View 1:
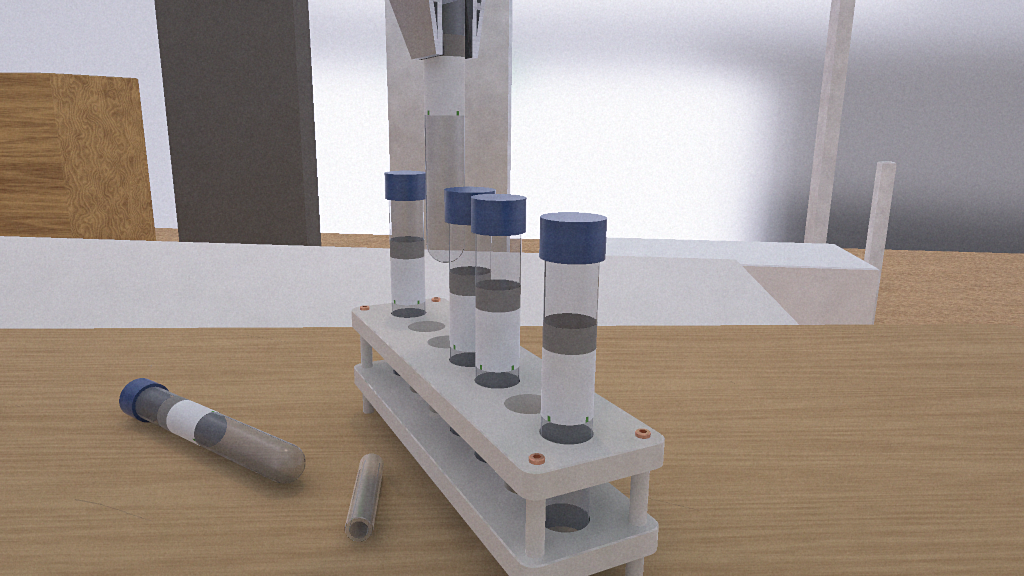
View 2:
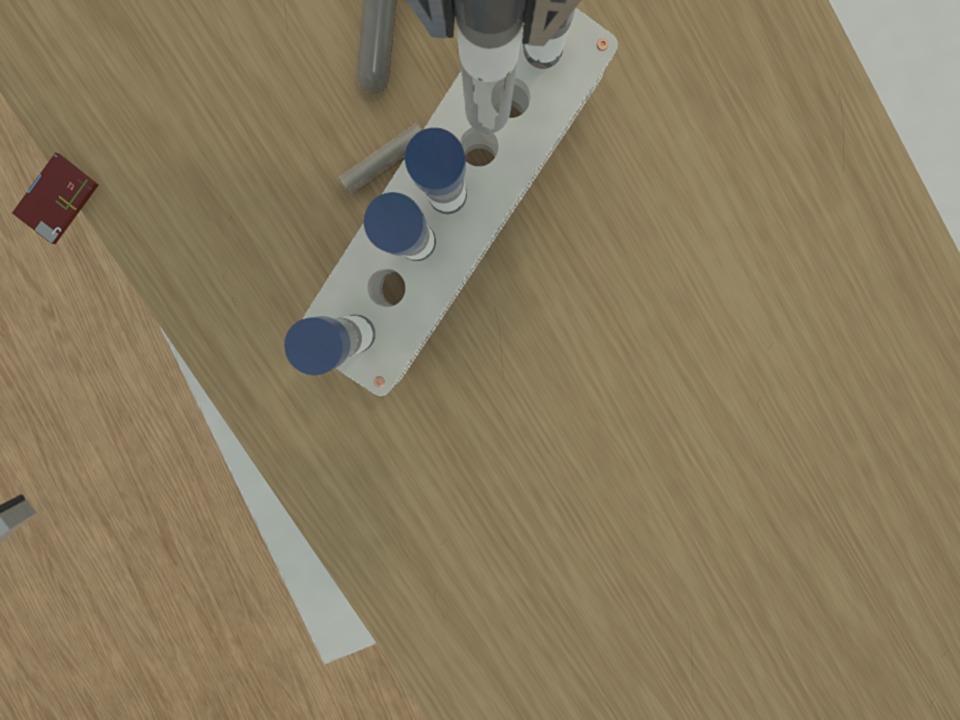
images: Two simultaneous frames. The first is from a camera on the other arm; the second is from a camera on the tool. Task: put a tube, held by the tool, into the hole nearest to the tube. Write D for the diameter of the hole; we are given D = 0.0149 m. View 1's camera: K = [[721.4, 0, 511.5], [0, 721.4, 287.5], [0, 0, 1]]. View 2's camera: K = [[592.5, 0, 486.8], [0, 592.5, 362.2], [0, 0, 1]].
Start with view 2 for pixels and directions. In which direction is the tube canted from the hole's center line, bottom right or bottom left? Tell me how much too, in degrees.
0.0 degrees

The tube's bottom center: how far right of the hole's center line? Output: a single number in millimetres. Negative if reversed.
3.1

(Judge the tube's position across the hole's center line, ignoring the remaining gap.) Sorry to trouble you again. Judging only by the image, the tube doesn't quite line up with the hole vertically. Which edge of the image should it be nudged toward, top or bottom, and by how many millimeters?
Bottom, 2.2 mm

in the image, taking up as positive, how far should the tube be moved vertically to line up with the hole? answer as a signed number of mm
-2.2 mm

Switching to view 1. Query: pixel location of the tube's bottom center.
(445, 262)

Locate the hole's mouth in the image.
(447, 341)

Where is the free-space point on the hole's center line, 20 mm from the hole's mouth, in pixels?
(446, 290)

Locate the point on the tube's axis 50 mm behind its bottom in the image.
(444, 123)

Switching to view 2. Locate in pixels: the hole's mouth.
(478, 146)

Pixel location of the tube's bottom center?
(487, 116)

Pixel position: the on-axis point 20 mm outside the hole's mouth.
(478, 131)

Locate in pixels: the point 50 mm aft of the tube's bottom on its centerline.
(488, 55)

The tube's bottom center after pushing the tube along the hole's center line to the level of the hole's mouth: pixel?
(487, 140)

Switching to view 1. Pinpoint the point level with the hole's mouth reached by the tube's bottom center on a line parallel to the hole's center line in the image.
(446, 338)

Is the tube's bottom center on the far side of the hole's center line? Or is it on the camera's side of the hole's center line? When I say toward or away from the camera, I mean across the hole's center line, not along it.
Far side

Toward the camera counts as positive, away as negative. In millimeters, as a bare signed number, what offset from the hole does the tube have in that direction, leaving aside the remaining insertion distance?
-3.8
